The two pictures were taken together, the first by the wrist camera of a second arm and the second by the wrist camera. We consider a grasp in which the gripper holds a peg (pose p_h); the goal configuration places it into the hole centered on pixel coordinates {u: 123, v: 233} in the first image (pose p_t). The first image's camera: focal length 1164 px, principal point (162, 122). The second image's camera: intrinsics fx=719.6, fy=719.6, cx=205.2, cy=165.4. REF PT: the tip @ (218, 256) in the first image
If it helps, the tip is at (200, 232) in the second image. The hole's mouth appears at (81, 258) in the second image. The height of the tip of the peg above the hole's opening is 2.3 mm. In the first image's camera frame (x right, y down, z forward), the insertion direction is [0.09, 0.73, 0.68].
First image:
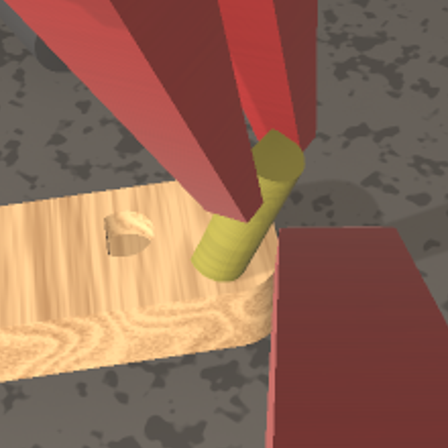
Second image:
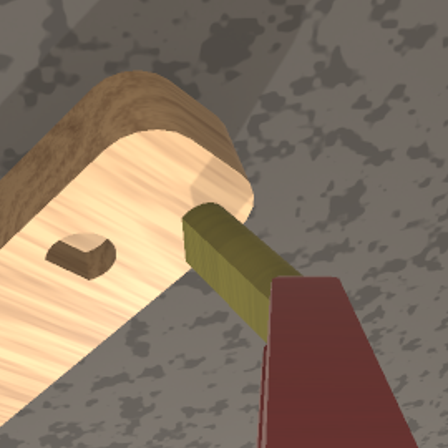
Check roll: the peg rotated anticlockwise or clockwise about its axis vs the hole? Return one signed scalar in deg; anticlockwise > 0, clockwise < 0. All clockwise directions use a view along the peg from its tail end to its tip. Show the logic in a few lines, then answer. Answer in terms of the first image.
Across its tip, its midline runs from (199, 241) to (236, 270)
Matched to the hole, that would run from (195, 254) to (240, 257)
So it's rolled about 43° clockwise
=> -43
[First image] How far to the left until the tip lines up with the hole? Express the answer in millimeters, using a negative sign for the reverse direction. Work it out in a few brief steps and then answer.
Tip at (218, 256), hole at (123, 233)
Gap along the axis ≈ 2.3 mm
Pushed straight in, it lands at (218, 263)
Its miss has a component of 90.2 px to the right
Scale that way ≈ 5.09 px/mm
Offset = 90.2 / 5.09 = 17.7 mm
=> 17.7
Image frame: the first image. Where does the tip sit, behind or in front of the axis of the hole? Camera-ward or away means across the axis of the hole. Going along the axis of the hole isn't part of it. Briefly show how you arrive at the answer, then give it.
The first image: tip at (218, 256), hole at (123, 233)
The second image: tip at (200, 232), hole at (81, 258)
Let g be the gap along the axis, d the offset away from the first image's camera, and s the offset to the right in the first image
s ≈ 17.7 mm
In the first image it looks -7.3 mm out along the axis: 0.67 g + 0.74 d - 0.04 s = -7.3
In the second image it looks -1.0 mm out along the axis: 0.73 g - 0.5 d - 0.46 s = -1.0
Solving: g = 2.3 mm, d = -11.0 mm
=> In front
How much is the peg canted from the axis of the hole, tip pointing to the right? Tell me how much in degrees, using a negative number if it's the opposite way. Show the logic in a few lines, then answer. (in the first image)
Tip at (218, 256)
30 mm back along its center line: (269, 160)
If it were straight, that would be at (208, 143)
The difference has a component of 58.0 px to the right
At about 5.75 px/mm, that's 58.0 / 5.75 = 10.1 mm
Its tail end leans asin(10.1 / 30) = 20° that way, so its tip points to the left
=> -20
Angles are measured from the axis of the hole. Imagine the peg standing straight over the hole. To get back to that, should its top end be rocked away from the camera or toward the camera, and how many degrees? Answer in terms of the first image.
Away from the camera, 8 degrees.
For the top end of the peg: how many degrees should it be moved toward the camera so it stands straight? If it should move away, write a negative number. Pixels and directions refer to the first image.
-8°
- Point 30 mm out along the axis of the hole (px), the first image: (105, 124)
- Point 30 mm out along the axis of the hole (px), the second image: (104, 412)
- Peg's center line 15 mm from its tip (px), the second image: (252, 281)
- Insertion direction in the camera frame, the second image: [-0.24, -0.63, 0.74]
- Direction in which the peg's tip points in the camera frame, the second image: [-0.55, -0.45, 0.70]
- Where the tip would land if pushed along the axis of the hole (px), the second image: (197, 223)
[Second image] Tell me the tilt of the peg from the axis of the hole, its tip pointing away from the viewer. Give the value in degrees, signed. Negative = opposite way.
5
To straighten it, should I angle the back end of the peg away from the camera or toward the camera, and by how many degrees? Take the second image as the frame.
Away from the camera, 5 degrees
